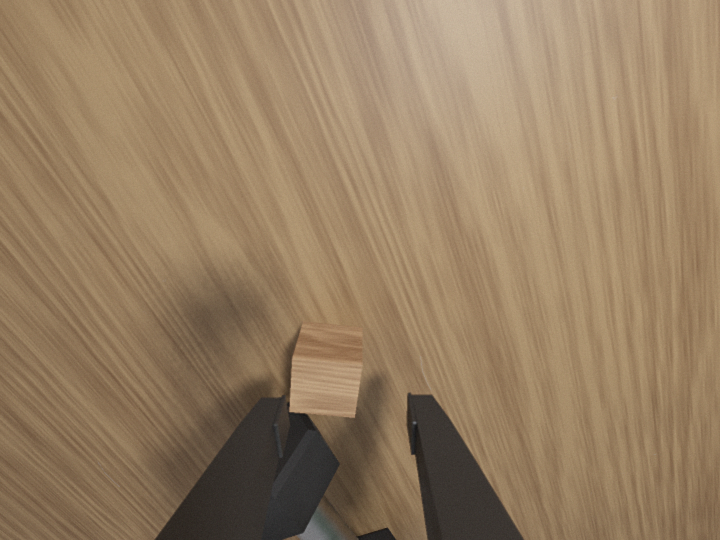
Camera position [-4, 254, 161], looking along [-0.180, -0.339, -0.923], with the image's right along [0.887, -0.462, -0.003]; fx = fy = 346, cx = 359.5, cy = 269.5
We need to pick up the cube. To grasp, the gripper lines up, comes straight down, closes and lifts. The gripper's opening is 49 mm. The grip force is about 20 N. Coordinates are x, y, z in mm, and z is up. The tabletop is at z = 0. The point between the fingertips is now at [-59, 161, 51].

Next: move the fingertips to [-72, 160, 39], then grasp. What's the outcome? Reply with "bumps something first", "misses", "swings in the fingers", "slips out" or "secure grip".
misses

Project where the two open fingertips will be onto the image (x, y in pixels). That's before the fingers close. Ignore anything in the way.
[271, 401] and [379, 399]

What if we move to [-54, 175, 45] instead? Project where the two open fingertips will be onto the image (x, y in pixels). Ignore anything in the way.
[283, 372] and [402, 370]

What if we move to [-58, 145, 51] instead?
[310, 435] and [424, 433]

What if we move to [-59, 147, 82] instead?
[292, 506] and [434, 504]

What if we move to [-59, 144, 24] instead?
[316, 392] and [414, 391]

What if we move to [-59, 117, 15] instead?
[343, 415] and [432, 414]

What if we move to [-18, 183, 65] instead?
[349, 353] and [496, 350]
